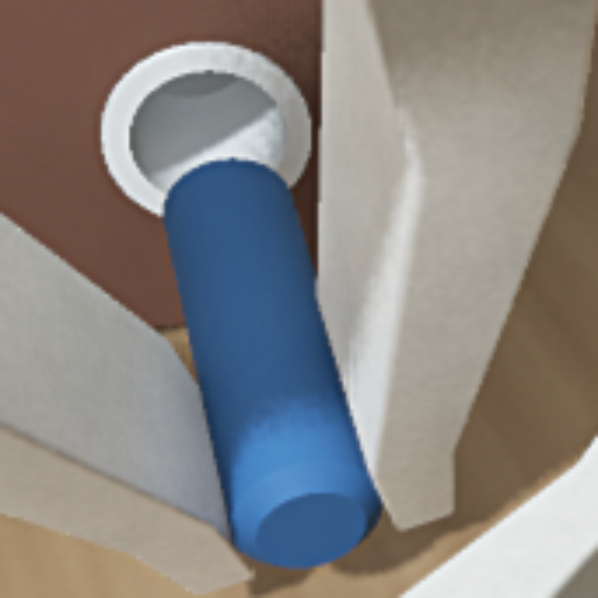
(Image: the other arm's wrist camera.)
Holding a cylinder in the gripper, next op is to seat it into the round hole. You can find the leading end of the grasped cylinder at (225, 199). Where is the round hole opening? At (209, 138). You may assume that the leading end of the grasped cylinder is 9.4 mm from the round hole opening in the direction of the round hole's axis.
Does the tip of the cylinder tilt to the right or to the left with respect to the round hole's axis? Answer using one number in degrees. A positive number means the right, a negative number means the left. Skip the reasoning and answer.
-1
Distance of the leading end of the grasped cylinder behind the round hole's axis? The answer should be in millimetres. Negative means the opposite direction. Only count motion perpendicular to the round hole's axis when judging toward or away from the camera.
2.4
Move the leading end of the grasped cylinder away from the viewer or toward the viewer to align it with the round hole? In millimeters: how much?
Toward, 2.4 mm
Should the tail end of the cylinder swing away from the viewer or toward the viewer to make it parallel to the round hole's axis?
Toward
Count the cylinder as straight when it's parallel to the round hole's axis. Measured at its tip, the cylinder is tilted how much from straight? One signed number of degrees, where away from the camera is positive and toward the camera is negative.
-5°
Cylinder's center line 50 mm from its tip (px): (309, 522)
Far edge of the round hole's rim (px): (222, 202)
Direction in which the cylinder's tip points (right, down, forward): [-0.34, -0.67, 0.66]
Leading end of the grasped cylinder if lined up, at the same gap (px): (218, 182)
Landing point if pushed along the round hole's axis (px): (216, 156)
